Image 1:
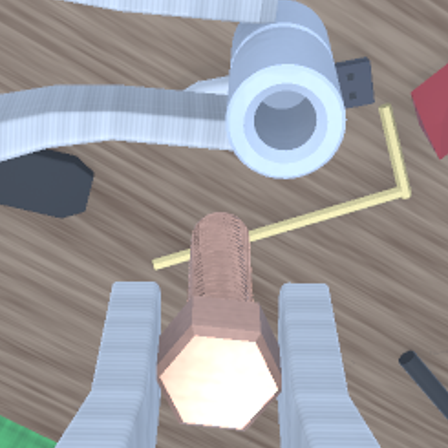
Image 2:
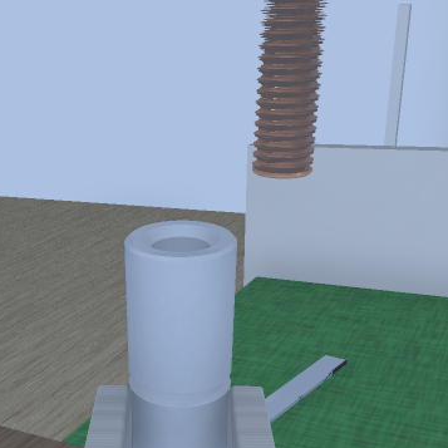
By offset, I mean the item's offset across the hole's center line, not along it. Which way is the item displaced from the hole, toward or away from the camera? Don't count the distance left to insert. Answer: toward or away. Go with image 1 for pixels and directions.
away
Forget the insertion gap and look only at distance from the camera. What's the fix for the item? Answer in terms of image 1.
Move it toward the camera.
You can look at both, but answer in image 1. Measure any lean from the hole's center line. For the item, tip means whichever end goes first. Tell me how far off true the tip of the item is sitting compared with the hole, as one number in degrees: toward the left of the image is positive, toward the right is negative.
2°
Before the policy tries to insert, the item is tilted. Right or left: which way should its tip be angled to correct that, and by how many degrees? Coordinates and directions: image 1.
Right, 2 degrees
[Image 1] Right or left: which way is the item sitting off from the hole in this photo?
left
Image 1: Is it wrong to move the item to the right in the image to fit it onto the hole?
No
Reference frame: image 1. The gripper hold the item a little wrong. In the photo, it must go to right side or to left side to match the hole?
Right side
